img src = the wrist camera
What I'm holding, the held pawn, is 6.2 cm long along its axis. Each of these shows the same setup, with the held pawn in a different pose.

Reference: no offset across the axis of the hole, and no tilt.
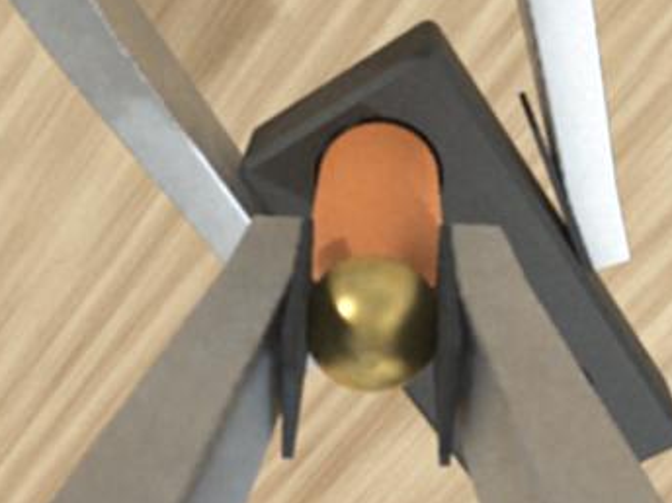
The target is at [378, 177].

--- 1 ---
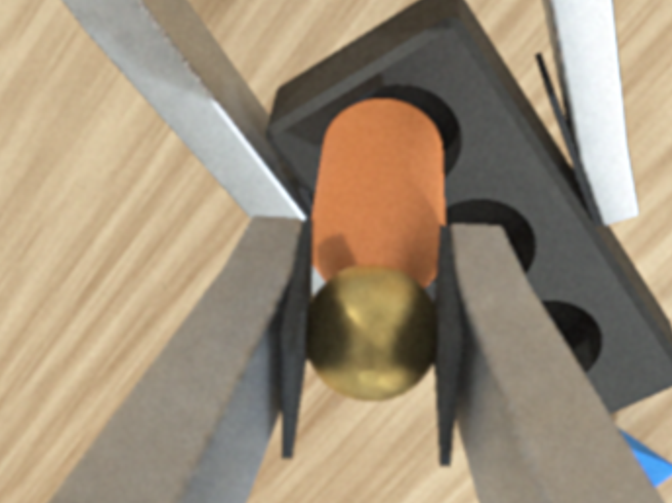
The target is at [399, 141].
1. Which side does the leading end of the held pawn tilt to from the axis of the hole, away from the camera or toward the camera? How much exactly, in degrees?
1° toward
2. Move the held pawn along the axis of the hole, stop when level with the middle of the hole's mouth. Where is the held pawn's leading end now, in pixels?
[383, 124]
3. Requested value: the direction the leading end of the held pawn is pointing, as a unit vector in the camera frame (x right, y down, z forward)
[0.05, -0.55, 0.83]
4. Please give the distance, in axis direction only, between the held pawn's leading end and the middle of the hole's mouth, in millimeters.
11.1

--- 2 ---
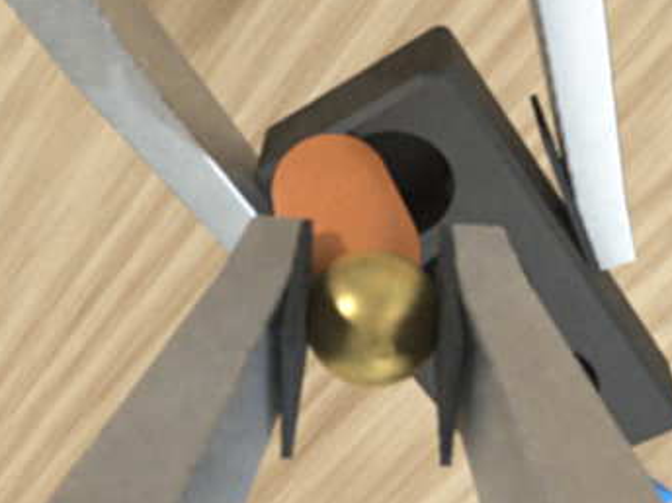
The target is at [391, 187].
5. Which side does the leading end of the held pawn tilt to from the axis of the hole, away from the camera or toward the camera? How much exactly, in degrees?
10° away
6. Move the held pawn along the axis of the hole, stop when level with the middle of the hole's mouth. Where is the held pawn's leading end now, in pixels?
[331, 179]
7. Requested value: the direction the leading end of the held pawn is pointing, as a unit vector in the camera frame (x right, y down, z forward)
[-0.13, -0.38, 0.91]
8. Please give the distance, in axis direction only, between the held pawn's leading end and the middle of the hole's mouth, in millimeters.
3.5
